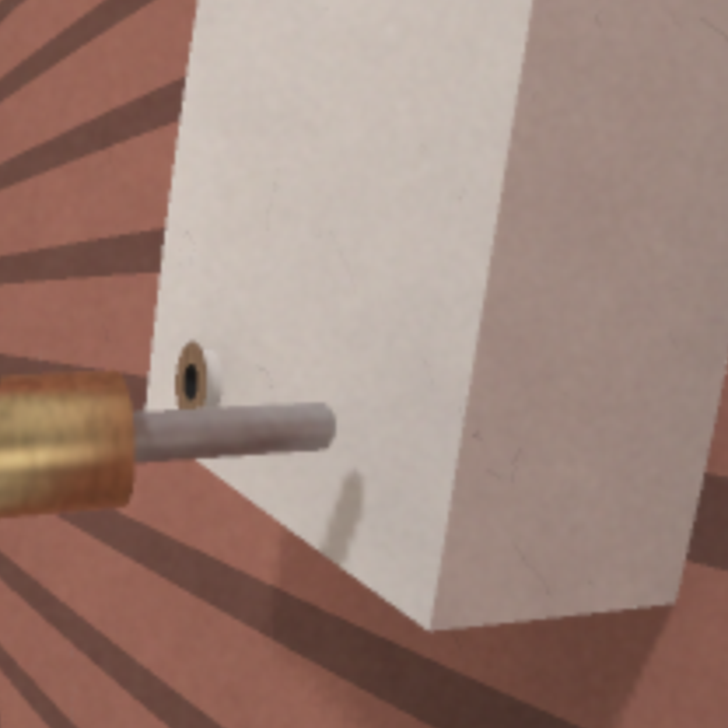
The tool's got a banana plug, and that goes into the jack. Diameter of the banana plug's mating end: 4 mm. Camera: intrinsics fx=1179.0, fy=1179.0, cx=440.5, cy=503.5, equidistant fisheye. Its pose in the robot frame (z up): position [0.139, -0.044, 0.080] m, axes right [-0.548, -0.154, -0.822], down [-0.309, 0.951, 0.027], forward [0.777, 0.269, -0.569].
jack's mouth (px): (190, 382)
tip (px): (329, 425)
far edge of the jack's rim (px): (183, 382)
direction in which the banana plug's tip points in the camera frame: [0.87, -0.08, 0.49]
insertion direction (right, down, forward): [0.82, -0.03, 0.57]
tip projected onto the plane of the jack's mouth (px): (352, 425)
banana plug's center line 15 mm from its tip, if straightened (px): (160, 424)
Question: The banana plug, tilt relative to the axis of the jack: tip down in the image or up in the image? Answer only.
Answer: up
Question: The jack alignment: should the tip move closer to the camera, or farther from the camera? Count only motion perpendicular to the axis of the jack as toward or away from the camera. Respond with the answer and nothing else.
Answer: farther
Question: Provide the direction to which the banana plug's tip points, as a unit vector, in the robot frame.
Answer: [-0.07, -0.08, -0.99]
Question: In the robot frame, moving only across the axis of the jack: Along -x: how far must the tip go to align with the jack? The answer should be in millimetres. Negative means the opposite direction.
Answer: -35.3
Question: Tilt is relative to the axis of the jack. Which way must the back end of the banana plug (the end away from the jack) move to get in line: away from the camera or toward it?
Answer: Toward it
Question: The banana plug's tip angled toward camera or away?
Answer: toward
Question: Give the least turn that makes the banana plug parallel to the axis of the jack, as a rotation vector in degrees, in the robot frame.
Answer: [5, -4, 0]
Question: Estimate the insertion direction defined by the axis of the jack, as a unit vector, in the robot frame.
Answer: [0.00, 0.00, -1.00]
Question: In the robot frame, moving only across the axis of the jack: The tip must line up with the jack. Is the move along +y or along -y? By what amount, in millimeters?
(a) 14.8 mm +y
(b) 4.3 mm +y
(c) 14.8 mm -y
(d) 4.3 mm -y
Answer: b
